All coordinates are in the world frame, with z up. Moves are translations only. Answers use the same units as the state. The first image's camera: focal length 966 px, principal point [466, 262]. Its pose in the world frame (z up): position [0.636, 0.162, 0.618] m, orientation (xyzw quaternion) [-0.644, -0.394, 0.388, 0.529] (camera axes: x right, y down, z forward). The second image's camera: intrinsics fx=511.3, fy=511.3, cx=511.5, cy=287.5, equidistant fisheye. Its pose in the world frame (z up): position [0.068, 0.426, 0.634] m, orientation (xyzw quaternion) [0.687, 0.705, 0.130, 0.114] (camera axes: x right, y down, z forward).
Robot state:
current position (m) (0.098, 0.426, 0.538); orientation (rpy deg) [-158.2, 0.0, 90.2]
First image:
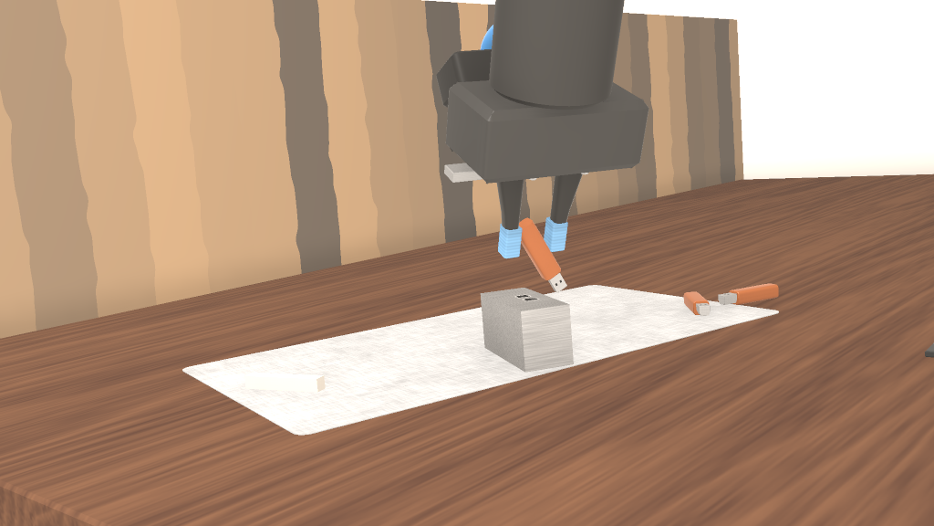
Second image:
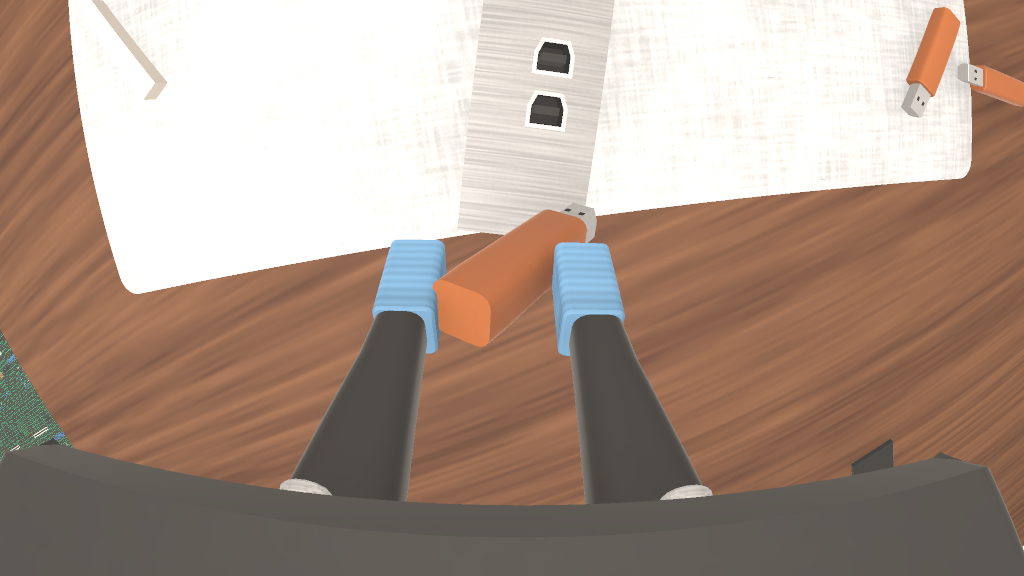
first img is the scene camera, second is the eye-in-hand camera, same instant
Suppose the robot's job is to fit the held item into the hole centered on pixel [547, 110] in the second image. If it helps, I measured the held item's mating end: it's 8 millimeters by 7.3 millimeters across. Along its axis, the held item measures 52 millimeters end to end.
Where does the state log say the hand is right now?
(0.098, 0.426, 0.538)

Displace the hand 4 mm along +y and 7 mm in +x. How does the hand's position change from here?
(0.007, 0.004, 0.000)

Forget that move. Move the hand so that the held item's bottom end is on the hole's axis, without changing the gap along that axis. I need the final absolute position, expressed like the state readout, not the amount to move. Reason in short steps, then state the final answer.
Now at (0.098, 0.426, 0.538)
Move by (-0.026, -0.009, 0.000)
x: 0.098 - 0.026 = 0.072
y: 0.426 - 0.009 = 0.417
z: 0.538 + 0.000 = 0.538
So: (0.072, 0.417, 0.538)
